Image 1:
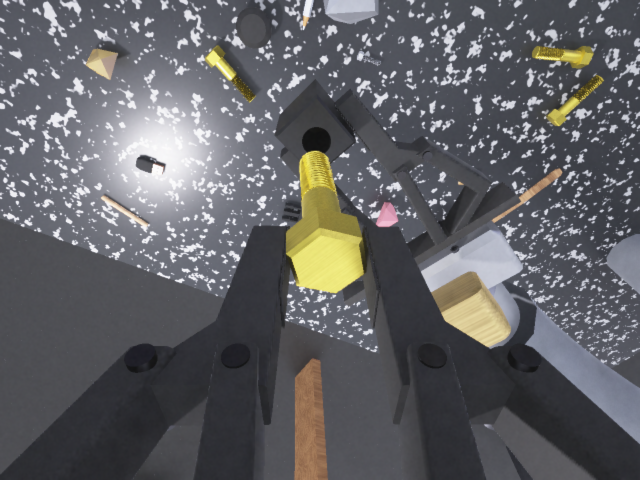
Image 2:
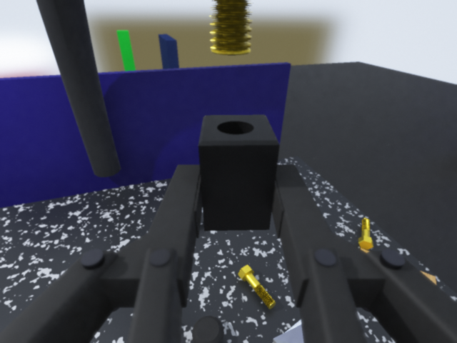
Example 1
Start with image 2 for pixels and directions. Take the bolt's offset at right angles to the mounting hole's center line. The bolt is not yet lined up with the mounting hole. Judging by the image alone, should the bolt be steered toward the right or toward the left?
Toward the right
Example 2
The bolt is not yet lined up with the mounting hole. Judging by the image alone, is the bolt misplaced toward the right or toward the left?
Toward the left
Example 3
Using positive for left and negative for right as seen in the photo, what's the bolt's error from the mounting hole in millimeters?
+1.7 mm
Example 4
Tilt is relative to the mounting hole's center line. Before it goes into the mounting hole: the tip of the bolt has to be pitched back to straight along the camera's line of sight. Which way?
Toward the lens
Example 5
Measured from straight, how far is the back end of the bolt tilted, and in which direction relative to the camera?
3°, toward the camera
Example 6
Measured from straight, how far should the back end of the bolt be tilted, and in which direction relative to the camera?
3°, away from the camera
